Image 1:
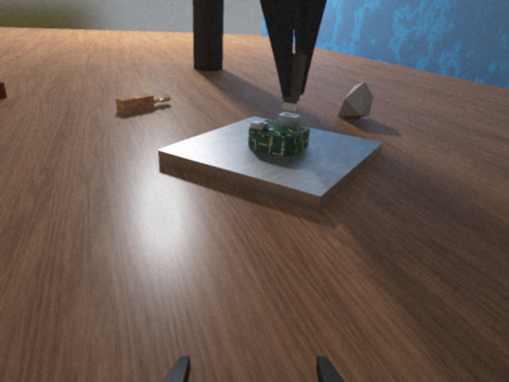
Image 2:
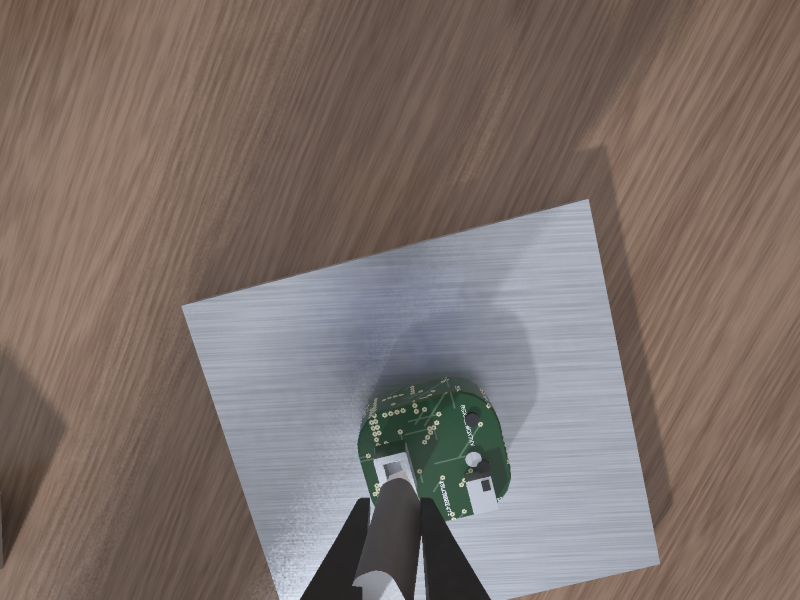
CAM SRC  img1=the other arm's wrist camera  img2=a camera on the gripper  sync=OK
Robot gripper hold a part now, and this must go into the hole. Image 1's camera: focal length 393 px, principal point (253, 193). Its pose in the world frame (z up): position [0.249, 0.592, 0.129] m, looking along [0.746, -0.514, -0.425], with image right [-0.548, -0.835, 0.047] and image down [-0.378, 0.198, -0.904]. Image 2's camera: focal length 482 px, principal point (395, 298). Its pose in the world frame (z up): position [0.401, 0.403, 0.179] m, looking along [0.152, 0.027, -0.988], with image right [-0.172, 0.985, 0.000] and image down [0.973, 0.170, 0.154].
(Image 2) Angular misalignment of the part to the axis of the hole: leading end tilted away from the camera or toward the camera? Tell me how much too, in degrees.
0.5° toward
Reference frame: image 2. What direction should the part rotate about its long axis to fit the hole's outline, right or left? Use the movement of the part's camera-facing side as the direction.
right
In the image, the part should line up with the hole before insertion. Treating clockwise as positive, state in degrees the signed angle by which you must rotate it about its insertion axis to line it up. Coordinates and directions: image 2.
+12.7°
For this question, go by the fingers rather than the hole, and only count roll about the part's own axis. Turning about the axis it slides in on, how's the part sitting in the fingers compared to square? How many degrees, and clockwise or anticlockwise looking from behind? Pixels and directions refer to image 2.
27.5 degrees anticlockwise
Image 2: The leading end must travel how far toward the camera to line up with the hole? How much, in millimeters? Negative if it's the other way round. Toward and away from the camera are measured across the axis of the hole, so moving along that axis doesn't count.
-0.4
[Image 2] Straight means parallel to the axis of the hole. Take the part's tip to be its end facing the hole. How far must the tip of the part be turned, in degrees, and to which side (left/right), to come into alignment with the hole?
7.4 degrees, left
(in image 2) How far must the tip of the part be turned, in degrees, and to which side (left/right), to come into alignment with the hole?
7.4 degrees, left
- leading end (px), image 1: (288, 109)
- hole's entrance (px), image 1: (289, 114)
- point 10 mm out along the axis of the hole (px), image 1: (291, 100)
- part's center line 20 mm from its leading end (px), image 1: (293, 80)
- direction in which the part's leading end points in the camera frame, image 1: [-0.13, 0.93, 0.33]
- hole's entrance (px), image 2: (395, 479)
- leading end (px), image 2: (404, 487)
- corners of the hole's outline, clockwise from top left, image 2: (383, 465), (399, 461), (408, 493), (392, 497)
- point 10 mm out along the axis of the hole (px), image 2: (395, 501)
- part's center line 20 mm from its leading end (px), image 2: (394, 538)
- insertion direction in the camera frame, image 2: [0.00, -0.15, 0.99]
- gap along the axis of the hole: 4.5 mm
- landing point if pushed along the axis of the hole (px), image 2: (404, 477)
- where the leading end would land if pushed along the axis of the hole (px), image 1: (288, 115)
